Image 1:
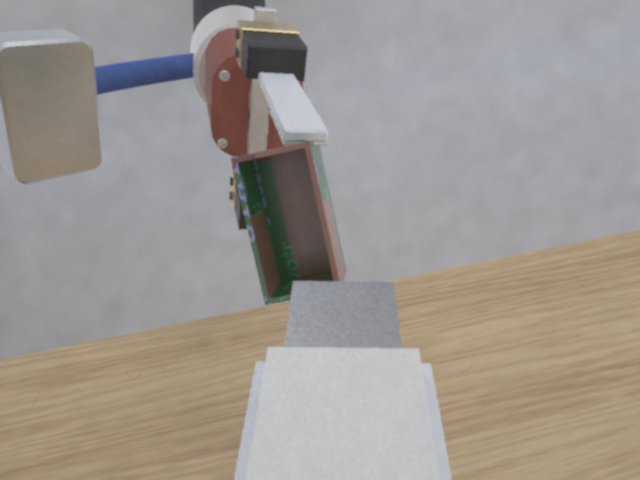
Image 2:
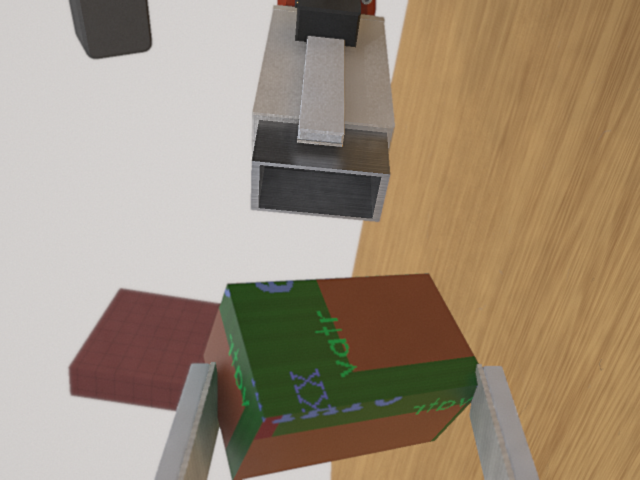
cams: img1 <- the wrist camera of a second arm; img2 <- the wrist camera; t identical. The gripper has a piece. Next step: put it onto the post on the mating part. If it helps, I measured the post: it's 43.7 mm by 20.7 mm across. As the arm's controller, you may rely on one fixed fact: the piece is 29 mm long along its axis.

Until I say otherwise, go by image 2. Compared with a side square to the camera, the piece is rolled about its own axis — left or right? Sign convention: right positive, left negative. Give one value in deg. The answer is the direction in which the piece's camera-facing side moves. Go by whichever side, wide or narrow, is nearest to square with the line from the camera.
30.2
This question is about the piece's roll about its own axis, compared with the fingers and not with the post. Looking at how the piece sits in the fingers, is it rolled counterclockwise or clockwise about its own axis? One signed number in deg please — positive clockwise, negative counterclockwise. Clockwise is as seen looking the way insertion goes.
21.0
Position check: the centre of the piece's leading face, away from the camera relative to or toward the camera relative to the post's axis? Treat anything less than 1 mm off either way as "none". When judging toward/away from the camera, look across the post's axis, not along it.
toward
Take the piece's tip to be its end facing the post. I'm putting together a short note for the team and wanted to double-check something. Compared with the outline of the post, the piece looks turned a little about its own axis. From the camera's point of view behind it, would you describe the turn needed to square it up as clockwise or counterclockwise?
Counterclockwise
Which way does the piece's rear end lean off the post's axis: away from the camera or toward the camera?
away
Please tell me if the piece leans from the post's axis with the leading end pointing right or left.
left
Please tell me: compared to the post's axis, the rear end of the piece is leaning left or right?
right
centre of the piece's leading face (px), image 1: [286, 225]
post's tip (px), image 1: [342, 362]
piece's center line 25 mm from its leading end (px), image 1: [297, 214]
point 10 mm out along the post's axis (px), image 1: [343, 333]
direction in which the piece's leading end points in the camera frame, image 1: [-0.10, 0.17, -0.98]
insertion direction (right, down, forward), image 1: [-0.04, 0.51, -0.86]
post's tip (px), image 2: [318, 192]
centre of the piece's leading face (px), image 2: [317, 312]
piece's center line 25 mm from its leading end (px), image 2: [355, 411]
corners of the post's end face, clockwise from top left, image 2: [251, 160], [390, 174], [379, 222], [250, 210]
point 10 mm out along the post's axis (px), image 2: [317, 213]
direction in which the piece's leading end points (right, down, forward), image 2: [-0.31, -0.73, 0.61]
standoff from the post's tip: 63.4 mm
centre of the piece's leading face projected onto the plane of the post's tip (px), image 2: [324, 147]
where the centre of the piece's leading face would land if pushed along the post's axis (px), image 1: [262, 362]
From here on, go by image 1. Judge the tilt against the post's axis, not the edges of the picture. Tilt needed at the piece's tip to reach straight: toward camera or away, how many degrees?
Away, 20.0°
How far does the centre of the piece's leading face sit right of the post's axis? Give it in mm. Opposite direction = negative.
-17.9
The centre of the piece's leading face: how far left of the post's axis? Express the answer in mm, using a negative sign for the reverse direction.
17.9
